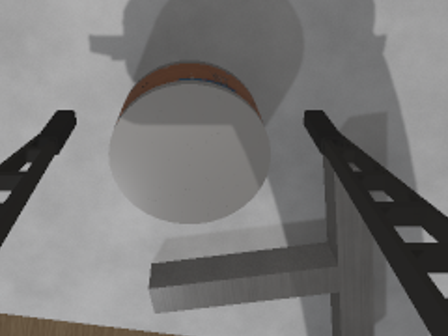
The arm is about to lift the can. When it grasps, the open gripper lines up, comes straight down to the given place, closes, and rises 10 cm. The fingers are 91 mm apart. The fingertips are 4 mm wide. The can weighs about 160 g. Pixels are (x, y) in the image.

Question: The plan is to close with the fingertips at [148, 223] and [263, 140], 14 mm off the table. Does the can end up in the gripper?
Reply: No
